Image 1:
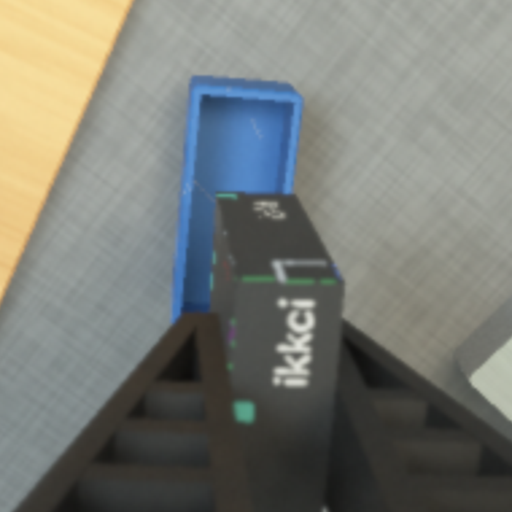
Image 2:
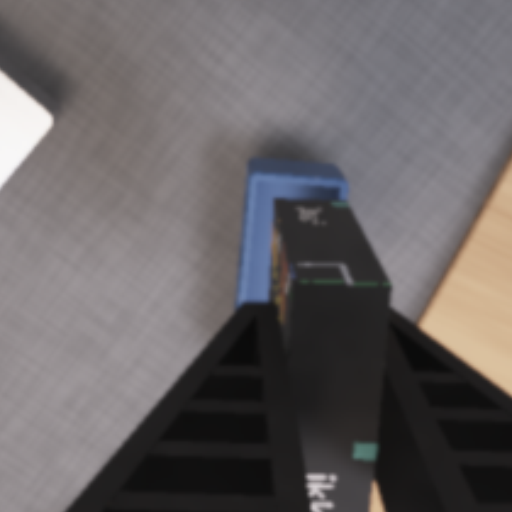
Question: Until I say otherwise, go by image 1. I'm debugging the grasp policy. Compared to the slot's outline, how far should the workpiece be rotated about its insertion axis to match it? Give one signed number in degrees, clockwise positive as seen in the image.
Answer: 3°

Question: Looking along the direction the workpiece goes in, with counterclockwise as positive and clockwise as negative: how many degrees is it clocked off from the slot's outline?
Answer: 3°

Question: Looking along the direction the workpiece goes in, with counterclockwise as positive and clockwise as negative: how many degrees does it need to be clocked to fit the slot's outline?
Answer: -3°

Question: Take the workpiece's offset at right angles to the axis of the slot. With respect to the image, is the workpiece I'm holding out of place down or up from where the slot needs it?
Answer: down

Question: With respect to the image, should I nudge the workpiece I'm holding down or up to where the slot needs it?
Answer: up

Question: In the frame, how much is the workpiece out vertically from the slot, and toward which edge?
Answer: 6.7 mm, toward the bottom edge
